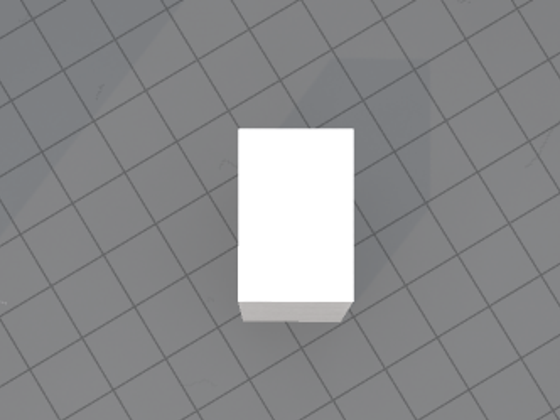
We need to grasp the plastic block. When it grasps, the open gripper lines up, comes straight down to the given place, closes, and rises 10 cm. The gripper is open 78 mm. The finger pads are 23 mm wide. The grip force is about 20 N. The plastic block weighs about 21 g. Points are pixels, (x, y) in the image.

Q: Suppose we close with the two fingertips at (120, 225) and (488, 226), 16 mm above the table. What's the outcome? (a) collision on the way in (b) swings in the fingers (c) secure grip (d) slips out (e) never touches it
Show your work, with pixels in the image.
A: Way in: clear.
The fingers overlap it by 14 mm from their tips.
Width at the pads: 22 mm
Once gripped, the pads press on it head-on.
Weight: about 21 g
Center of mass: (293, 232), 1 mm horizontally from the middle of where it's gripped
The pads can hold that.
Answer: c
